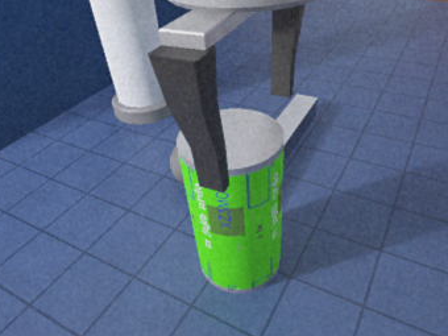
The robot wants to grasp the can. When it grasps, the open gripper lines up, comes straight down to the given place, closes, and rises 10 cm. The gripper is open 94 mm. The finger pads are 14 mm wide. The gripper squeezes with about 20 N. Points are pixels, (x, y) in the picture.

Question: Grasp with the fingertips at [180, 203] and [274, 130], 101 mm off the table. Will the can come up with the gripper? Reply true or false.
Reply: true
